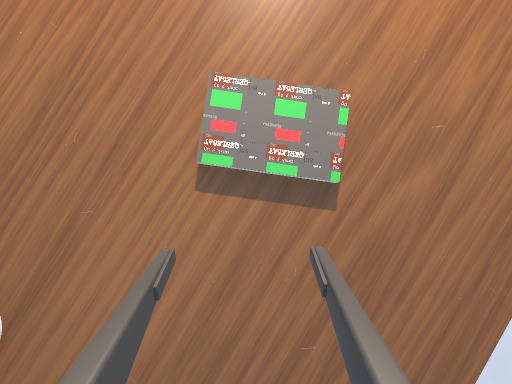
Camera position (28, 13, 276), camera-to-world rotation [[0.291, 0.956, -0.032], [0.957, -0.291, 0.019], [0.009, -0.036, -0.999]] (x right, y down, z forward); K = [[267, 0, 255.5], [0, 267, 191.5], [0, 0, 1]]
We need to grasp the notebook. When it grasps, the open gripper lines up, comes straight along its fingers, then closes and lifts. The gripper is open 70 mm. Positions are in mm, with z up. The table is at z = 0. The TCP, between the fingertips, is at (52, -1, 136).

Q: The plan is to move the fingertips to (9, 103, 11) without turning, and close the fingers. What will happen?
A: A finger hits the notebook on the way in.

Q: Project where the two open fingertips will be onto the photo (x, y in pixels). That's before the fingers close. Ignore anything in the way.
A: (299, 158) and (369, 157)

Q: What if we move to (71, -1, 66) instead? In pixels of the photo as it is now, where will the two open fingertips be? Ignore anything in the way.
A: (208, 260) and (298, 258)

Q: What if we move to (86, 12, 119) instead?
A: (221, 299) and (342, 297)
